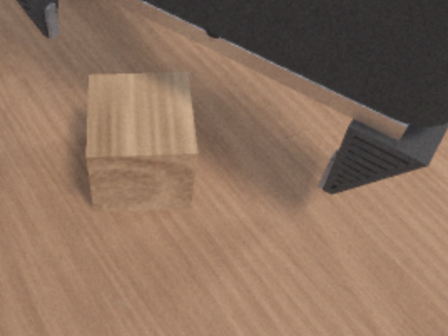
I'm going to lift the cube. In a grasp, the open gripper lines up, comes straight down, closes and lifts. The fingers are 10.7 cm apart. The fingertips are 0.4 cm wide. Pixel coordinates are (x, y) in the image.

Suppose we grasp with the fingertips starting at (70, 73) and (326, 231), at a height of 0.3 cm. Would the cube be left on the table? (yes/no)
yes
